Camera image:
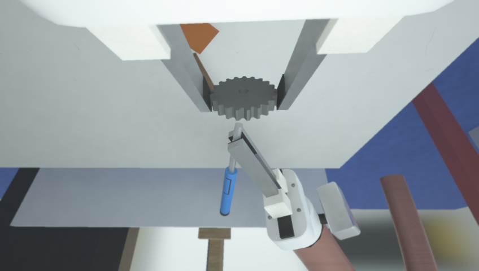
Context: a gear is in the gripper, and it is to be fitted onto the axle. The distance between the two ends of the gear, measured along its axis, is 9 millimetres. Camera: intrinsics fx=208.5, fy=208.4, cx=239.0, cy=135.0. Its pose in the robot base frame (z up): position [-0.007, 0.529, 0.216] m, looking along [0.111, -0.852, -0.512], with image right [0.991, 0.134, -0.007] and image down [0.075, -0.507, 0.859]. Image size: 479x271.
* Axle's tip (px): (238, 124)
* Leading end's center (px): (243, 101)
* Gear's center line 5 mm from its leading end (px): (243, 95)
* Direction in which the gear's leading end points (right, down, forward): [0.03, 0.75, 0.66]
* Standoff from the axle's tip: 2.49 cm
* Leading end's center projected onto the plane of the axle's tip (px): (239, 126)

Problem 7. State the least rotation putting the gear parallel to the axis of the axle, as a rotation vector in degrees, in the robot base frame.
[0, -3, -9]

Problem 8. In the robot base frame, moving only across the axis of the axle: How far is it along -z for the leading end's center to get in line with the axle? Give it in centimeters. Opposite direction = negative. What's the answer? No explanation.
0.19

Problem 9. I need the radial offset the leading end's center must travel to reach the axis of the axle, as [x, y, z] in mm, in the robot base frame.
[-0.5, -0.6, -1.9]

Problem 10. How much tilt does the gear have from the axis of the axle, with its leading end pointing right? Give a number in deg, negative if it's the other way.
9

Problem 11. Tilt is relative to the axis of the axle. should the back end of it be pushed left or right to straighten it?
right
